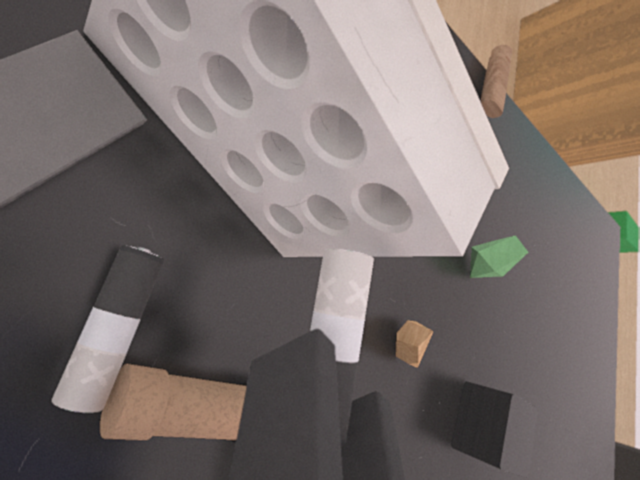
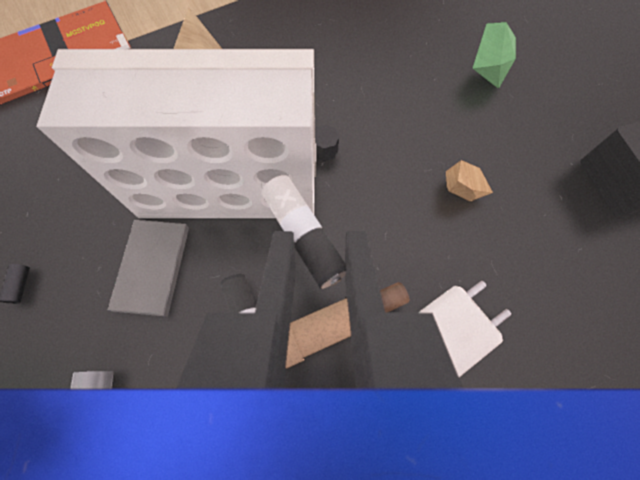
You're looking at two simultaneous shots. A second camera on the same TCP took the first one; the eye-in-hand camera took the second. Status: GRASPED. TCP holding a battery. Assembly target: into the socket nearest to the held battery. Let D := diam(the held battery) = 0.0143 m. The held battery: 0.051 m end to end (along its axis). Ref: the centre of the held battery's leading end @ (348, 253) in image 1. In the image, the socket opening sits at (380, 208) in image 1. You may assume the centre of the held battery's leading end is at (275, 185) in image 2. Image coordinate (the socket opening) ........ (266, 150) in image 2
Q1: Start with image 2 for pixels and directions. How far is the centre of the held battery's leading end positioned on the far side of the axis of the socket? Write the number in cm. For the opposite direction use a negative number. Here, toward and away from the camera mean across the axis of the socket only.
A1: 0.54
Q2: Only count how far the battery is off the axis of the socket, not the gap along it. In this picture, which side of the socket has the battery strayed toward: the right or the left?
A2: It has strayed toward the right.
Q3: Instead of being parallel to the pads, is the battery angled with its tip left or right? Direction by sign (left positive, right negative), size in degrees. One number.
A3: 31
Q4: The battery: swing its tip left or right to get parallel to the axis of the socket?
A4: Right
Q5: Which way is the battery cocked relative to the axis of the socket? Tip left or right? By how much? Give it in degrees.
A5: Left, 31 degrees
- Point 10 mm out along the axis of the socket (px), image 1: (364, 233)
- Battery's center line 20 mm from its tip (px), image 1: (337, 324)
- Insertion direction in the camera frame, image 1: [0.53, -0.71, 0.47]
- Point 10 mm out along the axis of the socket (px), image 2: (265, 170)
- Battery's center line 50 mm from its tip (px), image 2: (335, 279)
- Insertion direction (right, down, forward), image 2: [0.00, -0.93, 0.36]
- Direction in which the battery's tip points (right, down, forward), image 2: [-0.52, -0.81, 0.28]
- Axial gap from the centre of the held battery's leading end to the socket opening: 1.40 cm
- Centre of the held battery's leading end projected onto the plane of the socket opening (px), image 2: (276, 158)
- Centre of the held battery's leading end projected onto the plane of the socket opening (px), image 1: (371, 220)
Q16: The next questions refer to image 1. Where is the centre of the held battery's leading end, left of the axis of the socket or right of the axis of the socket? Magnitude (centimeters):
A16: Left, 0.03 cm
